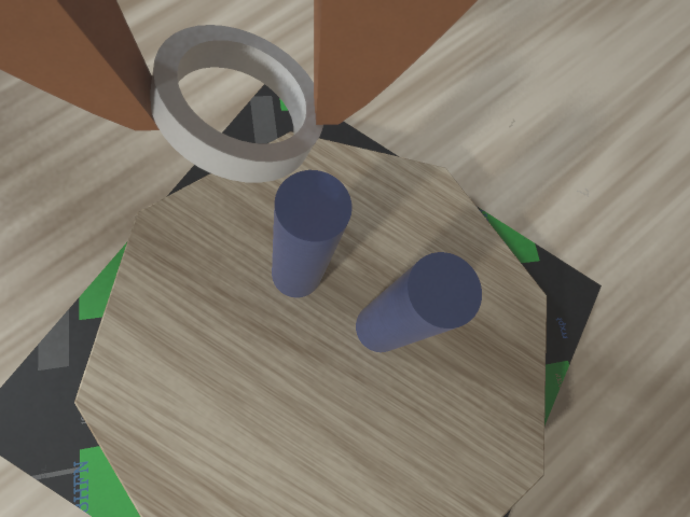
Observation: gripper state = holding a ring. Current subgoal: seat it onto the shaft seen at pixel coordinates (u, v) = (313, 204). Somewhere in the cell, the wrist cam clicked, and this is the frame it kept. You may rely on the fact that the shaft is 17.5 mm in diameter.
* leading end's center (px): (236, 115)
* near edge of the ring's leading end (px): (234, 181)
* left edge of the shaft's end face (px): (274, 202)
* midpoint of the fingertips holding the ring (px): (239, 112)
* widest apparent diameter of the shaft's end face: 78 px
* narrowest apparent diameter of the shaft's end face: 71 px
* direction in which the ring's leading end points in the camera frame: [-0.44, 0.41, 0.80]
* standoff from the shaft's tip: 11.9 mm
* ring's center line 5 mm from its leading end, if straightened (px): (234, 99)
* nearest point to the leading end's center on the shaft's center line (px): (319, 181)
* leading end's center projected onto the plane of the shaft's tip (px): (240, 145)

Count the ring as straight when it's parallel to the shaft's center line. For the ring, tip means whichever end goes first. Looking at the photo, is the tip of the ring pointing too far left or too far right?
It's pointing too far left.

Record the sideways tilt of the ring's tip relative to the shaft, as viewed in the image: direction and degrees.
Left, 17°

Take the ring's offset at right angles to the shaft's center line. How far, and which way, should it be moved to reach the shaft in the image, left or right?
17.0 mm right

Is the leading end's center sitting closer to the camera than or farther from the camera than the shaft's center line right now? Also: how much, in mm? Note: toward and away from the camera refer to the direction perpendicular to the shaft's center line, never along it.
farther, 13.4 mm

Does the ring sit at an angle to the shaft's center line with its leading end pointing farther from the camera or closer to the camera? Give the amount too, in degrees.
closer, 10°

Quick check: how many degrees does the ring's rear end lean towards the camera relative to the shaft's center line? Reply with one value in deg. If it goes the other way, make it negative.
-10
